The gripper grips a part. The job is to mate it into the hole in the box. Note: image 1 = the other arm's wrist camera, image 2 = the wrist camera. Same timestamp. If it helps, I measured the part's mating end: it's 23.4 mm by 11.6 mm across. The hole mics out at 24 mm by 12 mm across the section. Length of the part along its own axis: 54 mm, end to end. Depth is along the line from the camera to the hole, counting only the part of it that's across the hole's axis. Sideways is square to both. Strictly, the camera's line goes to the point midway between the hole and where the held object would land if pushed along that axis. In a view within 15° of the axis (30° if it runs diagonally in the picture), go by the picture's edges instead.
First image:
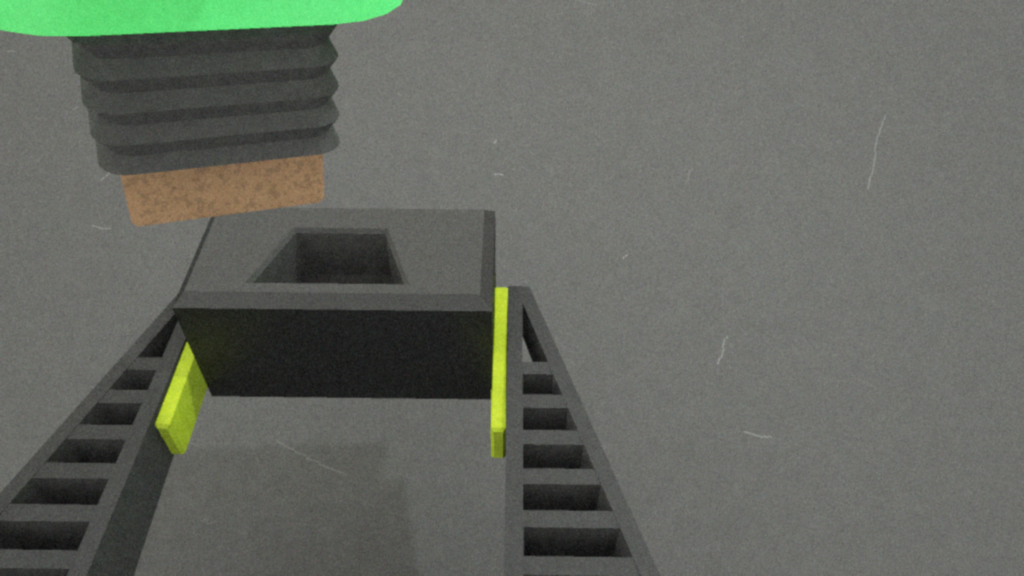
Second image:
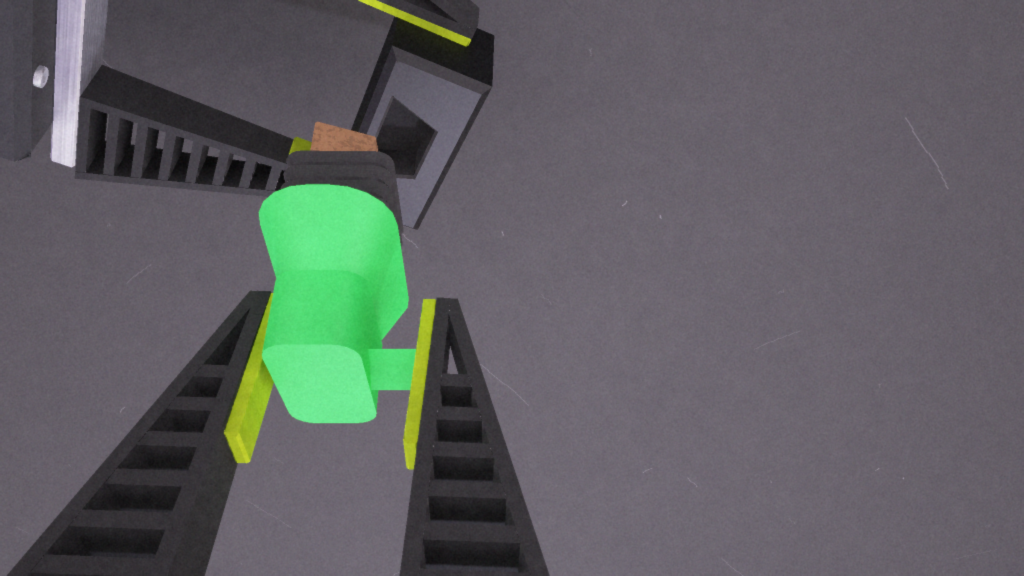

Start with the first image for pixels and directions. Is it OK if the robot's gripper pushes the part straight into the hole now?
Not yet. Swing the part's back end 8.1° to the left, pivoting on its tip. Twist it 23.9° clockwise, as seen from its back end. Shift the part 12.5 mm to the right and 7.4 mm further from the camera. Then push it straight in.
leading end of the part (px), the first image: (225, 190)
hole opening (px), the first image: (333, 254)
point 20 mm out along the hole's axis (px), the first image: (312, 153)
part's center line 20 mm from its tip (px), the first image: (206, 45)
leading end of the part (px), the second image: (353, 160)
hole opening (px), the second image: (400, 146)
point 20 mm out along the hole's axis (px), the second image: (391, 201)
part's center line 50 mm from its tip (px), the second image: (325, 368)
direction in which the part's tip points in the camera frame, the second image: [-0.01, -0.83, 0.56]
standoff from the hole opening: 22.1 mm
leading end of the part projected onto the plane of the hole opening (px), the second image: (366, 101)
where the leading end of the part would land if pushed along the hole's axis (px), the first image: (263, 304)
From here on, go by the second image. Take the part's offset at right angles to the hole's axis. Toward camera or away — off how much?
10.7 mm toward the camera.
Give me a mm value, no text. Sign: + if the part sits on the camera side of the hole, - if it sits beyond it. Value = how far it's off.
10.7
